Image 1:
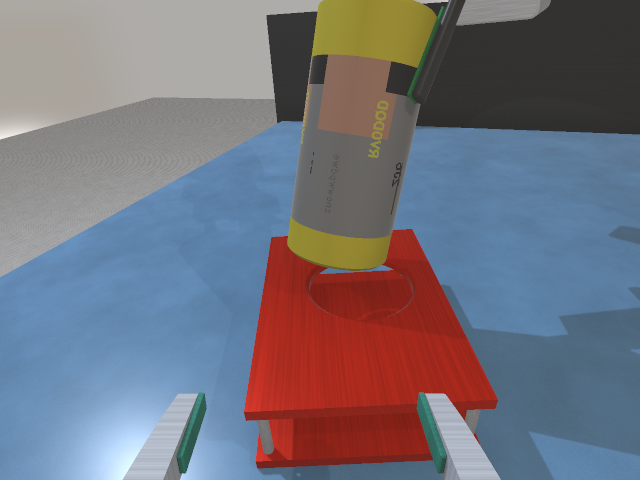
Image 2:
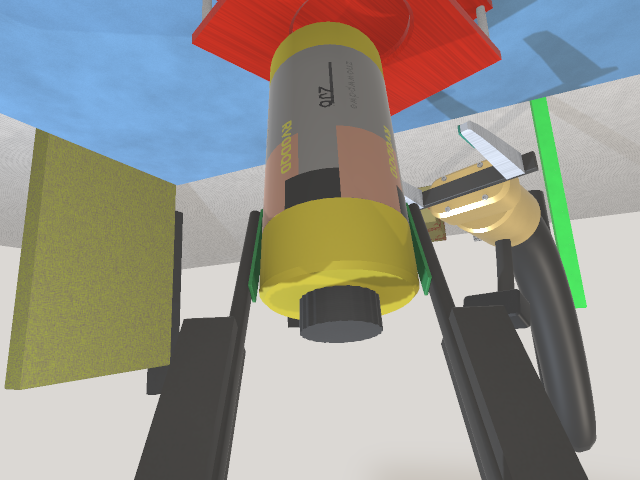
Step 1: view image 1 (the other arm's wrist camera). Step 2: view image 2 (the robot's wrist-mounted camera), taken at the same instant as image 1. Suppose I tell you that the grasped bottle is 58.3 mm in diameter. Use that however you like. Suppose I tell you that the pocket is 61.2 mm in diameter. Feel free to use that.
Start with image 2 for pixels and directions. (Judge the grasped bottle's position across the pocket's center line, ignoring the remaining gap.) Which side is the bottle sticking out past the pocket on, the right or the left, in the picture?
left

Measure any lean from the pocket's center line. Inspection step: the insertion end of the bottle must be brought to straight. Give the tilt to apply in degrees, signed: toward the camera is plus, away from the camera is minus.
17.0°

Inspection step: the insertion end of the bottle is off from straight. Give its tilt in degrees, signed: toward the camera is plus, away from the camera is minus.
-17.0°

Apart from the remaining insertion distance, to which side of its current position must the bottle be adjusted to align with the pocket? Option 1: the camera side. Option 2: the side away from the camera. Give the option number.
1

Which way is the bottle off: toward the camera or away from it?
Away from the camera, 3.9 mm.
